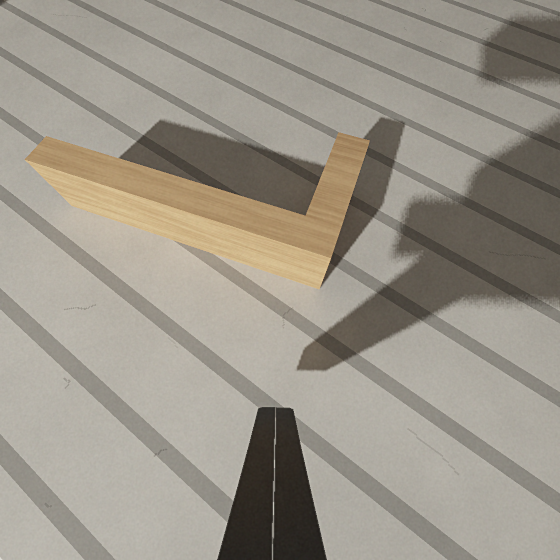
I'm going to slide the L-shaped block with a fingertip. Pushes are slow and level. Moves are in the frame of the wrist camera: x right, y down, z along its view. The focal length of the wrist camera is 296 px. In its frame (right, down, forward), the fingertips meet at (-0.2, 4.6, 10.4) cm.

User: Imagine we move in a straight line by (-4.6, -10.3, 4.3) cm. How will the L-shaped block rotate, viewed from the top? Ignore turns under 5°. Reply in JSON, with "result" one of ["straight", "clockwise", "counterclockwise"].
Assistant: {"result": "clockwise"}
